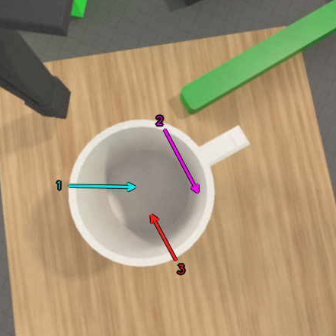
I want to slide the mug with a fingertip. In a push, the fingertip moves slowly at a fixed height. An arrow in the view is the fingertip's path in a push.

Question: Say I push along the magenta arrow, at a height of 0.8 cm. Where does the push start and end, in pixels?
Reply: From (164, 129) to (197, 191)

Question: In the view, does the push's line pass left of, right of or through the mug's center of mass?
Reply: Right of it

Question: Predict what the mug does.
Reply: It slides, and turns clockwise by about 40° (seen from above).
